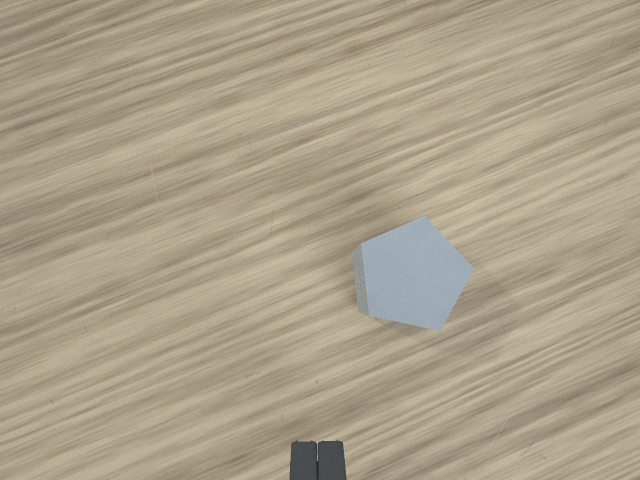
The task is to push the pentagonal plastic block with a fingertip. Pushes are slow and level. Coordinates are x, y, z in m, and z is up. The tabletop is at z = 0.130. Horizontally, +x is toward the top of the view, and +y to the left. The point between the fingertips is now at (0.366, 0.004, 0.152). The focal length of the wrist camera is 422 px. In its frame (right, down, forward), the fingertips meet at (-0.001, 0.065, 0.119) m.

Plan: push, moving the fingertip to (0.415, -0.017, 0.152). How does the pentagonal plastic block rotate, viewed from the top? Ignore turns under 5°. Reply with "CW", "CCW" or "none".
CW

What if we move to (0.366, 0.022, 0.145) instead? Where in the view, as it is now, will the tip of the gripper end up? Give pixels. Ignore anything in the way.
(254, 461)

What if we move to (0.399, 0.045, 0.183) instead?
(130, 367)

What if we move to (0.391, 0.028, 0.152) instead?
(233, 380)
